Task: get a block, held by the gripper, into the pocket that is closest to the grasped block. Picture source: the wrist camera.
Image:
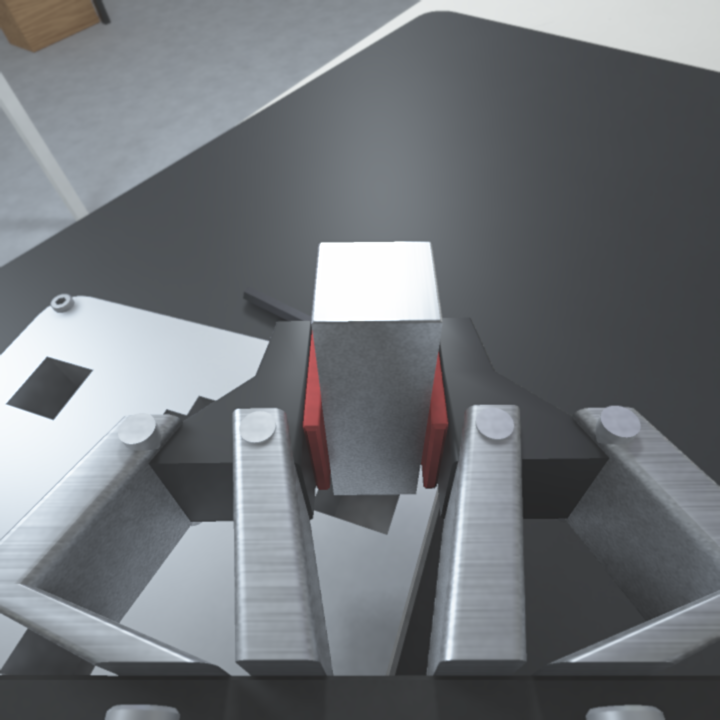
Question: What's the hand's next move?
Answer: Tilt the block's rear end 3.7° left and 3.7° toward the camera, pivoting on its leading end. Twist it 19.6° clockwise, as seen from its rear end. Move the block 3 mm left and 3 mm away from the camera. Then guide it straight in.
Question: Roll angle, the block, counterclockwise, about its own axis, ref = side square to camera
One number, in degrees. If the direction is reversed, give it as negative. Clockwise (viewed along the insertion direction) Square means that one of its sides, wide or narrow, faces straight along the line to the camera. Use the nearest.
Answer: 1.2
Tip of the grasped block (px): (374, 458)
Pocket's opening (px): (361, 484)
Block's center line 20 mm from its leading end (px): (374, 394)
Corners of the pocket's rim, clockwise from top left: (338, 439), (411, 460), (387, 535), (309, 509)
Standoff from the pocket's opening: 19 mm
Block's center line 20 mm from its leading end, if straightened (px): (367, 402)
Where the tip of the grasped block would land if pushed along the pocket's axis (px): (378, 496)
